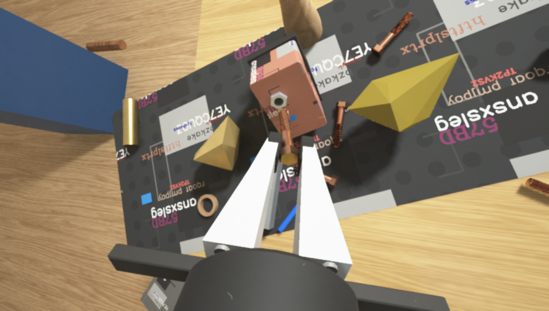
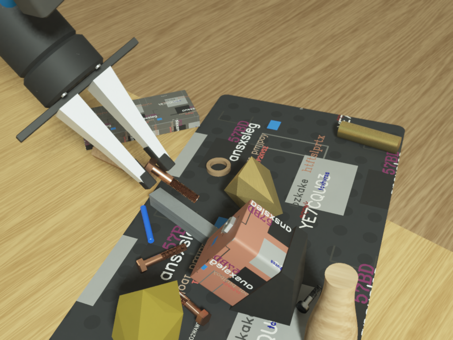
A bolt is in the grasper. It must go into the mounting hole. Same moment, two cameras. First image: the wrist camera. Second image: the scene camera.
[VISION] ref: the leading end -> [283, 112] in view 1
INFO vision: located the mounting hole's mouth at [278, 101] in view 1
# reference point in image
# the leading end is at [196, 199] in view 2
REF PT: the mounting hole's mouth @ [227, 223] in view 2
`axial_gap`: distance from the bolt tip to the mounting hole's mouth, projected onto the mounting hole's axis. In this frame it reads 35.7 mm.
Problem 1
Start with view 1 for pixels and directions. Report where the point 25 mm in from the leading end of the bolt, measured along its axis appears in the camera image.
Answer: [286, 133]
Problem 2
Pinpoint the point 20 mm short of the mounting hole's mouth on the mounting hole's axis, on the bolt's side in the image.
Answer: [280, 114]
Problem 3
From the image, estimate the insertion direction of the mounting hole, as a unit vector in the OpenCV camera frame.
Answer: [-0.05, -0.72, 0.70]
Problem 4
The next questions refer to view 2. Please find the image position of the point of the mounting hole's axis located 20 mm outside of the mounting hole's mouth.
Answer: [208, 210]
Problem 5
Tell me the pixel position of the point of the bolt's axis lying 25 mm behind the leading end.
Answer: [172, 182]
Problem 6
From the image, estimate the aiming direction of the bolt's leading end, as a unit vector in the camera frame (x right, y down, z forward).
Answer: [0.80, 0.58, 0.14]
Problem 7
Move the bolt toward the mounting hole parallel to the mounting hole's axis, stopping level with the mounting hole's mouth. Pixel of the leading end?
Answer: [230, 223]
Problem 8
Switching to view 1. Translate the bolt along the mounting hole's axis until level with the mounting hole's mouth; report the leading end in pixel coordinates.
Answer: [280, 89]
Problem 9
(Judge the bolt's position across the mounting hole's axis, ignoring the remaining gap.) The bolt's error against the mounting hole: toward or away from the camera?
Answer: Toward
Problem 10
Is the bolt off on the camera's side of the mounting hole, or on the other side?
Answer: the camera's side
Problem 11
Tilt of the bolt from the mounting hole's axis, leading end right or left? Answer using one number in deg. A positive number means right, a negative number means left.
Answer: 0
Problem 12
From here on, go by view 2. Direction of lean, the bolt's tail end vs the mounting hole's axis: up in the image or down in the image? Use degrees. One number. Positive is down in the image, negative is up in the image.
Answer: 0
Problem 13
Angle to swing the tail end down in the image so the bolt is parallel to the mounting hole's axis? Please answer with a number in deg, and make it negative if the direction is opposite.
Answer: 0
